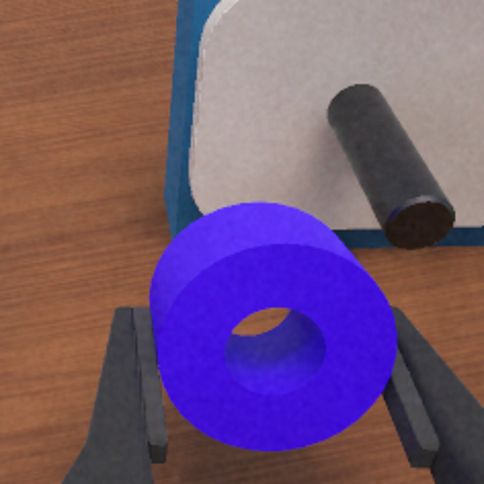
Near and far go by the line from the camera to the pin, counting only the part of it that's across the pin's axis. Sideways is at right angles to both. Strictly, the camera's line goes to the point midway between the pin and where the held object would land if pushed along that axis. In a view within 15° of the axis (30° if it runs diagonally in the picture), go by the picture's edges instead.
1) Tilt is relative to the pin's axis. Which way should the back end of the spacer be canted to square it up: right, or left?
It should be canted left.

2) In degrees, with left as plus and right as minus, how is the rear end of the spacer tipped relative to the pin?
-5.9°

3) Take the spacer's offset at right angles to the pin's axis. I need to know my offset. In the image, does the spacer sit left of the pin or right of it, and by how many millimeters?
Left of it, 24.6 mm

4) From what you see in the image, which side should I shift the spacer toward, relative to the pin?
The right

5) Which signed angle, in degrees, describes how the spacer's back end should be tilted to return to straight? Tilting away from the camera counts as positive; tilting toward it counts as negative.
+16.6°
